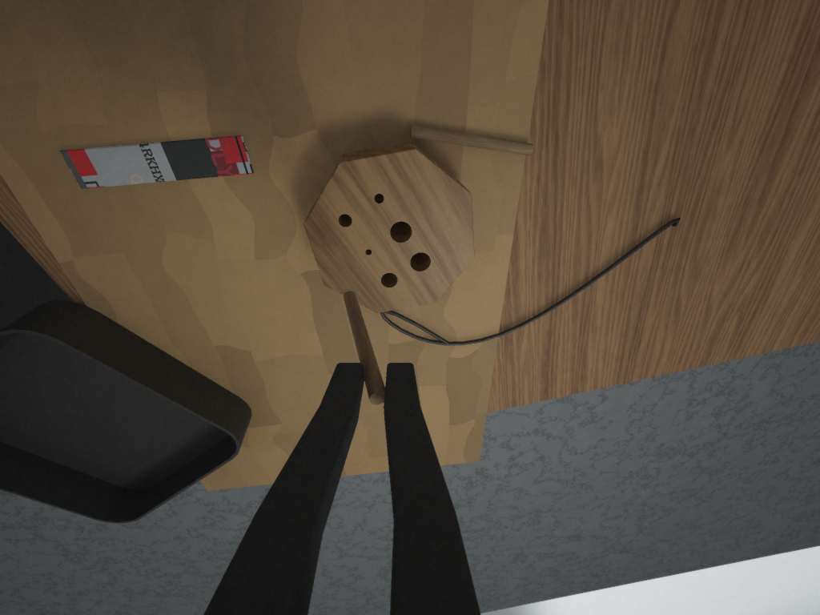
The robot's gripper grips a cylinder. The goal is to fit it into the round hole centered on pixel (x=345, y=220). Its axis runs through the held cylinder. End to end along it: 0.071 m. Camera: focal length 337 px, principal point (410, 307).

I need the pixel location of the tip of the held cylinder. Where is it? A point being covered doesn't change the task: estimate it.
(349, 296)

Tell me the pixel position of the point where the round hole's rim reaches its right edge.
(351, 221)

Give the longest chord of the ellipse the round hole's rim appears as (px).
14 px

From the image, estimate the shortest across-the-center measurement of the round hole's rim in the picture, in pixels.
13 px

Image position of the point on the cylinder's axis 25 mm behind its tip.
(357, 323)

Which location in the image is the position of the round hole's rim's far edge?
(344, 227)

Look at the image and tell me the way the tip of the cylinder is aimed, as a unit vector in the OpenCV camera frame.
[-0.28, -0.52, 0.81]

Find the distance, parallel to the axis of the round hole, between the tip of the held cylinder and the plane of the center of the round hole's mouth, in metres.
0.0336 m

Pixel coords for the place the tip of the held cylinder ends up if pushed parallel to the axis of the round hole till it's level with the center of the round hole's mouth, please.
(352, 267)

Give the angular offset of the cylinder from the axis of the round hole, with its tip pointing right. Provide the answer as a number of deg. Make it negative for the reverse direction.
-10

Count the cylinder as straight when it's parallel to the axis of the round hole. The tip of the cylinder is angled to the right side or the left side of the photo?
It is angled to the left side.

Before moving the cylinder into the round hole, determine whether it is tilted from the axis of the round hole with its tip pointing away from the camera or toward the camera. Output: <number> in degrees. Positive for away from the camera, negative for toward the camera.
3

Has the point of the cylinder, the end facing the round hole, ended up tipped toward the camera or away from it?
Away from it

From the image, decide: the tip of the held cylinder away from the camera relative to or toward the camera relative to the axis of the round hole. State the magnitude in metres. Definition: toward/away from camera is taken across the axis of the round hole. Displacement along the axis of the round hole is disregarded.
away, 0.0275 m

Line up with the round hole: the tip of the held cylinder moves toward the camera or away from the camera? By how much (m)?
toward, 0.0275 m

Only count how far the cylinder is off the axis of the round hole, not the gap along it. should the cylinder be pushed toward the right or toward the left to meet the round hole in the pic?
toward the left

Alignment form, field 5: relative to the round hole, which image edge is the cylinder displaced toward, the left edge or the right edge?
Right edge
